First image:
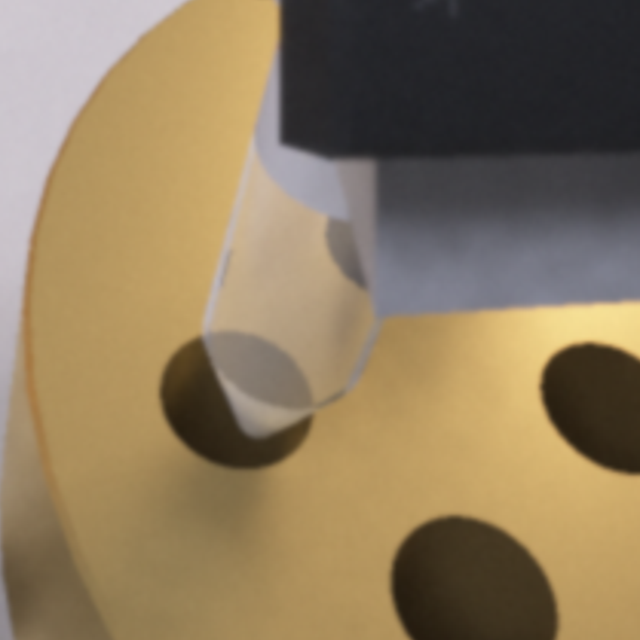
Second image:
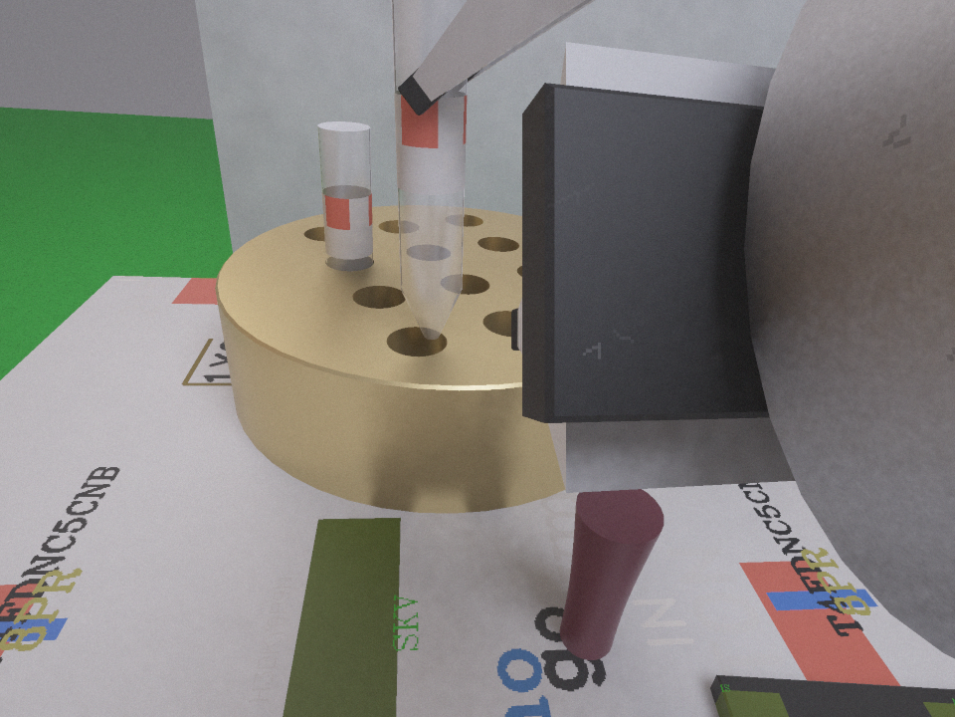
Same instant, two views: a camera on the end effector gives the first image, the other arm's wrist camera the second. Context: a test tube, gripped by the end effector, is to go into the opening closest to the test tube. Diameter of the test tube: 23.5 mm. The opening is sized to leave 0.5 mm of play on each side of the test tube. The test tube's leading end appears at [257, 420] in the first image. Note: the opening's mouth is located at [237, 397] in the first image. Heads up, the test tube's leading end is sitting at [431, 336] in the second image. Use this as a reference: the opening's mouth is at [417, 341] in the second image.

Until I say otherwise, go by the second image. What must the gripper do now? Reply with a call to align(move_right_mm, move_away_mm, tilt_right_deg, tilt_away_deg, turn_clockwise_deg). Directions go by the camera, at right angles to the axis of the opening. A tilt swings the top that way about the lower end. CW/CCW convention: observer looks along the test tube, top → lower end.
align(-5.8, -0.1, 2, -1, 0)
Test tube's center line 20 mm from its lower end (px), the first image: [283, 342]
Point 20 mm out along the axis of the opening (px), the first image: [261, 323]
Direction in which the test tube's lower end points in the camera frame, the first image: [-0.15, 0.76, 0.64]
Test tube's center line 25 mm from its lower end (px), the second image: [431, 278]
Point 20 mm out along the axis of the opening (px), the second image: [418, 296]
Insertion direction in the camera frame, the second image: [-0.07, 0.86, 0.51]
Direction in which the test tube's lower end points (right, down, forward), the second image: [-0.04, 0.86, 0.50]
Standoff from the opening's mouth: 2.4 mm
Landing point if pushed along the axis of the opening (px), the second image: [431, 341]
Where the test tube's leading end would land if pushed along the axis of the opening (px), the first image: [254, 428]
